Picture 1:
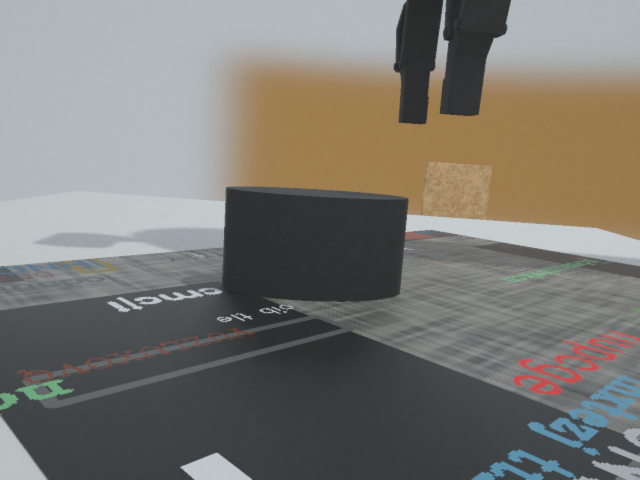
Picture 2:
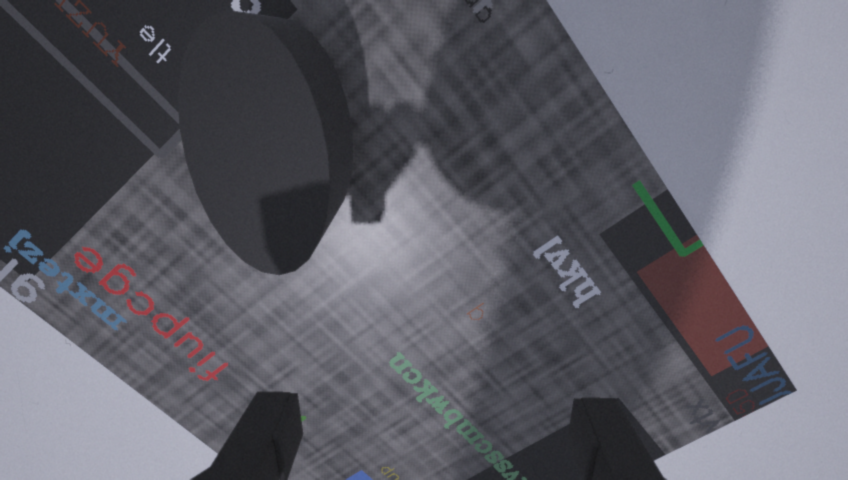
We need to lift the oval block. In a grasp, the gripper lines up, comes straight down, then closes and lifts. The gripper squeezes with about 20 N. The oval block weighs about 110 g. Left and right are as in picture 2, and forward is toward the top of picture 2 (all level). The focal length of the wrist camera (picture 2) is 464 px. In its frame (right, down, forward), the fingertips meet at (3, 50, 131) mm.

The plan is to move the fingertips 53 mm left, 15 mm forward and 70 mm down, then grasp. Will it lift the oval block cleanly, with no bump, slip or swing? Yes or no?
No

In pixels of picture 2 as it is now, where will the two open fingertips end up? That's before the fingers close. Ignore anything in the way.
(215, 257) and (398, 259)

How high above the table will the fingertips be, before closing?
14 mm

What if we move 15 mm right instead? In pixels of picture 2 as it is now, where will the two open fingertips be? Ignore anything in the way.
(354, 414) and (624, 419)

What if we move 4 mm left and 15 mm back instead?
(292, 452) and (548, 457)

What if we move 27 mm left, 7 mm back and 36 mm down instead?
(256, 352) and (465, 356)

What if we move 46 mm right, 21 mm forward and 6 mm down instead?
(462, 340) and (742, 344)
